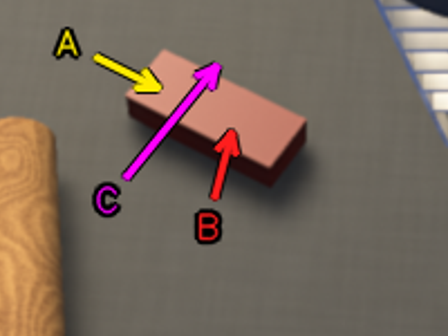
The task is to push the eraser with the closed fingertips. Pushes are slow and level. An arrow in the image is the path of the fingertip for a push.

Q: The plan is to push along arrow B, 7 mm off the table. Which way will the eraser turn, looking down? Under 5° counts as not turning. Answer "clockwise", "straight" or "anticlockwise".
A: anticlockwise

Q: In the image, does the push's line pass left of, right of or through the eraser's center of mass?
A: Right of it

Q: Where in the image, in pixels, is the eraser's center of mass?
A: (216, 118)

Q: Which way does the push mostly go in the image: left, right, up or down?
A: up

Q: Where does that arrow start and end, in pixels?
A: From (214, 197) to (231, 133)
